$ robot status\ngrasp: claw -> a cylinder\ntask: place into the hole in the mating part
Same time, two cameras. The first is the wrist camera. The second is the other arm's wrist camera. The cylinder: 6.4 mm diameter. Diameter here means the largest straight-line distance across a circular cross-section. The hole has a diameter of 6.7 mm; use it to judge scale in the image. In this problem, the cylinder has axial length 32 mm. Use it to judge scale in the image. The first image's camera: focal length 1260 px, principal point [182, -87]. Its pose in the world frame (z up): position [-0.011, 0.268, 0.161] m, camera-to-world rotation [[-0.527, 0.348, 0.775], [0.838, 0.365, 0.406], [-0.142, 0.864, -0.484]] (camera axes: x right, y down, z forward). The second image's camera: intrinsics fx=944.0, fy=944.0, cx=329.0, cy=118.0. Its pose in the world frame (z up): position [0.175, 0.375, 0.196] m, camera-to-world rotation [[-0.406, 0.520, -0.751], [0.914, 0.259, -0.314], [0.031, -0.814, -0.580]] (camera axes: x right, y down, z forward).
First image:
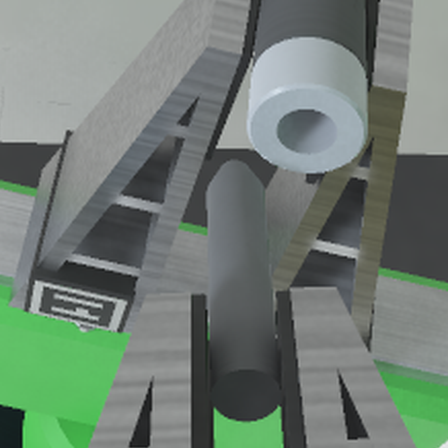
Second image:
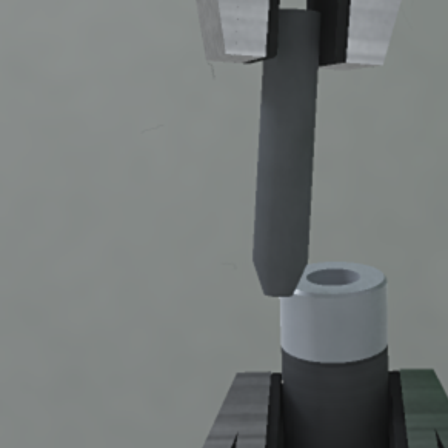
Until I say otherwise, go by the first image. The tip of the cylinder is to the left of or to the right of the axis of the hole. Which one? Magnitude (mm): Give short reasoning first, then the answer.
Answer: Leading end at [234, 172], hole at [306, 131]
Gap along the axis ≈ 0.6 mm
Pushed straight in, it lands at [234, 168]
Its miss has a component of 69.1 px left
Scale that way ≈ 8.98 px/mm
Offset = 69.1 / 8.98 = 7.7 mm
Final answer: left, 7.7 mm
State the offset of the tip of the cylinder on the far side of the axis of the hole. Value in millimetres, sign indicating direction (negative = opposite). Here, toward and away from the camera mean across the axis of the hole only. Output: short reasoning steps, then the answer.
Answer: The first image: leading end at [234, 172], hole at [306, 131]
The second image: leading end at [278, 294], hole at [333, 276]
Let g be the gap along the axis, d the offset away from the first image's camera, and s the offset to the right in the first image
s ≈ -7.7 mm
In the first image it looks 4.9 mm out along the axis: 0.68 g + 0.73 d + 0.03 s = 4.9
In the second image it looks -1.9 mm out along the axis: 0.95 g - 0.3 d + 0.06 s = -1.9
Solving: g = 0.5 mm, d = 6.5 mm
Final answer: +6.5
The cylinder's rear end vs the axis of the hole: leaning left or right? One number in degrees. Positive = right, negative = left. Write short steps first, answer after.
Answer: Leading end at [234, 172]
30 mm back along its center line: [245, 375]
If it were straight, that would be at [210, 404]
The difference has a component of 32.6 px right
At about 10.85 px/mm, that's 32.6 / 10.85 = 3.0 mm
Its rear end leans asin(3.0 / 30) = 6° that way, so its leading end points left
Final answer: +6
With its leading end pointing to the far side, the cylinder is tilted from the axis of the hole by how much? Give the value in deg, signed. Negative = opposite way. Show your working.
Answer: Leading end at [234, 172]
30 mm back along its center line: [245, 375]
If it were straight, that would be at [210, 404]
The difference has a component of 28.3 px to the near side
At about 6.8 px/mm, that's 28.3 / 6.8 = 4.2 mm
Its rear end leans asin(4.2 / 30) = 8° that way, so its leading end points to the far side
Final answer: +8
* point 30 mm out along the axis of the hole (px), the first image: [298, 363]
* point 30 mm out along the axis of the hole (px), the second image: [328, 31]
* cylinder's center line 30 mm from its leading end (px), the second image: [292, 32]
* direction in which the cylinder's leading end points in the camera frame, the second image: [-0.05, 1.00, -0.01]
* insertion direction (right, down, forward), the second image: [0.02, 0.99, 0.15]
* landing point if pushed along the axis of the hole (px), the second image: [278, 299]
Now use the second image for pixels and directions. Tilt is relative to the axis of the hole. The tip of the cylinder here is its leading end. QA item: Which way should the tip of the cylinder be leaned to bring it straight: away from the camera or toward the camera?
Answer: The tip should be leaned 9° away from the camera.
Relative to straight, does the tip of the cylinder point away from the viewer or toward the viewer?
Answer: toward
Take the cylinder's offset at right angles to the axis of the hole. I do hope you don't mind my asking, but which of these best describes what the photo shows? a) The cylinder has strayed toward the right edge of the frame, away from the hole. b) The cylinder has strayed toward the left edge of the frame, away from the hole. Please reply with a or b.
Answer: b
